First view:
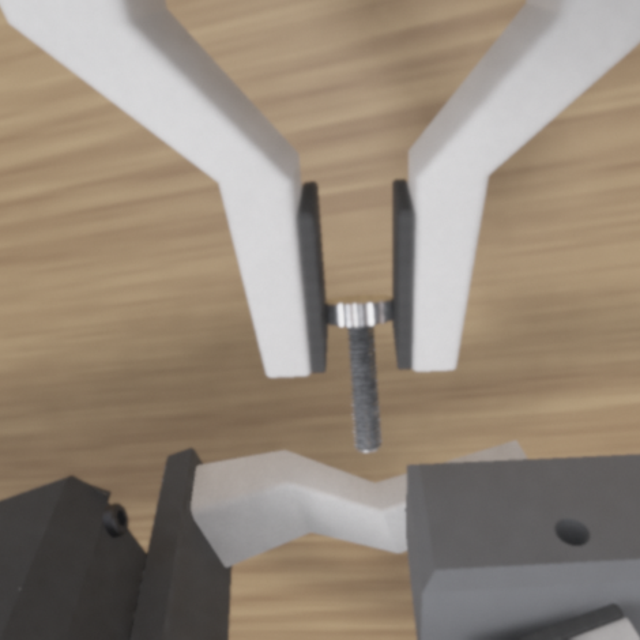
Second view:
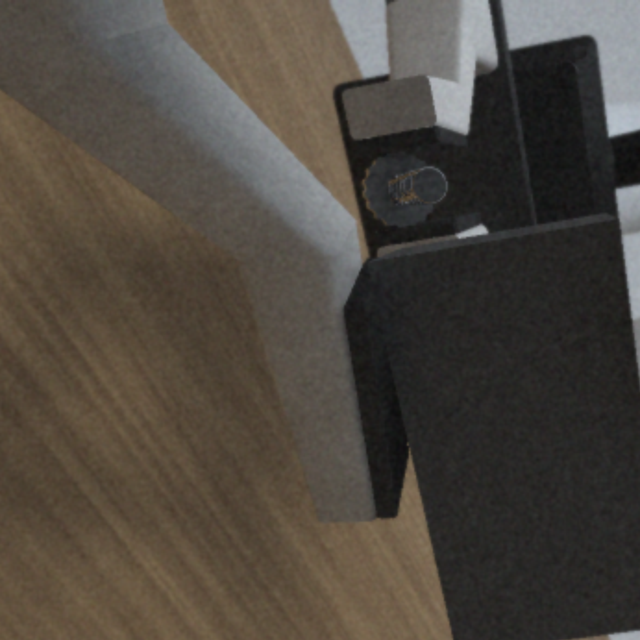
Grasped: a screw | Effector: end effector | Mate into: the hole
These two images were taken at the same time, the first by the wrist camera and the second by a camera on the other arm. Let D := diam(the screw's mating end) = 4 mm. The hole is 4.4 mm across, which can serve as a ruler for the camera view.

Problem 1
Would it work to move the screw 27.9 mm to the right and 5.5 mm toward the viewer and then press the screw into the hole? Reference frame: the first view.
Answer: No. Tilt the screw's tail end 6° to the right and 19° toward the viewer, pivoting on its leading end. Then make that move, and slide it straight in.
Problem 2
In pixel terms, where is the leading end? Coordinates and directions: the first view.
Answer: (368,447)
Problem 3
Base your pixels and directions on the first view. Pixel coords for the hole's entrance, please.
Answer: (572,531)
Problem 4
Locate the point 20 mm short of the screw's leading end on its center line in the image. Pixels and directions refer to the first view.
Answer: (359,307)
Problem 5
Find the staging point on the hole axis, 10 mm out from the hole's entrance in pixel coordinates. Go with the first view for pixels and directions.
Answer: (584,475)
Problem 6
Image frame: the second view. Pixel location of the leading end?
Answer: (430,185)
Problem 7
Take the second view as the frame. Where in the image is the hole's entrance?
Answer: (573,406)
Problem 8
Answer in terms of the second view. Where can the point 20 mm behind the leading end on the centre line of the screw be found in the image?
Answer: (399,190)
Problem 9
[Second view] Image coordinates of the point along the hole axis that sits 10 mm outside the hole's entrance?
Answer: (571,384)
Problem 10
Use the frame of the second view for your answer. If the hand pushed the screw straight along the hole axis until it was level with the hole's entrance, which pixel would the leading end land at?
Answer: (422,185)
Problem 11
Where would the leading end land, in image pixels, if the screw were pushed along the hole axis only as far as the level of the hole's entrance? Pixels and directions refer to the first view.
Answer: (369,474)
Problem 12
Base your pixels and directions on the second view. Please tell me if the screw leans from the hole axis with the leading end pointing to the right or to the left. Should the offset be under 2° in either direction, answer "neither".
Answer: right
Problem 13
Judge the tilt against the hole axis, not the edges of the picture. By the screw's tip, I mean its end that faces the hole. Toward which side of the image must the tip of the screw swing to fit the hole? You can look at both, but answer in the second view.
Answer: Left
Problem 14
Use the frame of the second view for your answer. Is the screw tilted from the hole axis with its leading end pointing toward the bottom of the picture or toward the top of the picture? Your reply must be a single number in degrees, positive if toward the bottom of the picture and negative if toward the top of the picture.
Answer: -2
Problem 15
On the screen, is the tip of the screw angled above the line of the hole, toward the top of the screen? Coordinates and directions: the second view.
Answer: Yes
